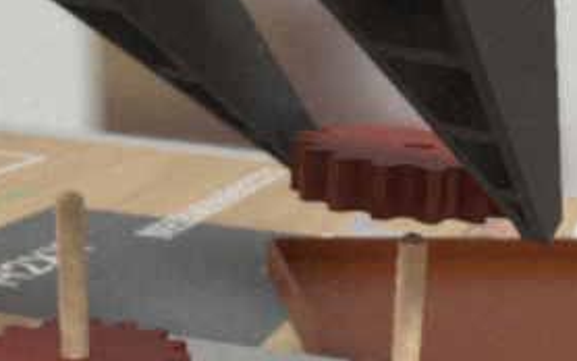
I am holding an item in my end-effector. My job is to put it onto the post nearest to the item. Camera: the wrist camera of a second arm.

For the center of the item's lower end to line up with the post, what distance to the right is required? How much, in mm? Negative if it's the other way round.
0.2
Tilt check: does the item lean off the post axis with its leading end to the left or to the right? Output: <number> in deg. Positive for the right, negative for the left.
0
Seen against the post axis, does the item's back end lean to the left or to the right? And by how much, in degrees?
0°
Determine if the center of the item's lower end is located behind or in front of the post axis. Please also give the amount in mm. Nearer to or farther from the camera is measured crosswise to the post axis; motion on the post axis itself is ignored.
0.2 mm behind
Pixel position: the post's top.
x=413, y=234
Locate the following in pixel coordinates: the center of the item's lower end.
x=415, y=195
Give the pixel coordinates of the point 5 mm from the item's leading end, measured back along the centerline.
x=416, y=169
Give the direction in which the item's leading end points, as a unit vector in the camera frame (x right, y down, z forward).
[-0.09, 0.94, 0.33]
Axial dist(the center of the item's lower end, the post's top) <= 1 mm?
no
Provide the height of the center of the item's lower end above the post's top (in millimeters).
7.7
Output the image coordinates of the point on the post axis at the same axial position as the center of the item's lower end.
x=416, y=195
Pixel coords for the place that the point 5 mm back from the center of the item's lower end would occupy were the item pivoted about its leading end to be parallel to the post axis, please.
x=416, y=169
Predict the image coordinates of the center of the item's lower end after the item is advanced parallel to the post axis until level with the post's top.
x=412, y=234
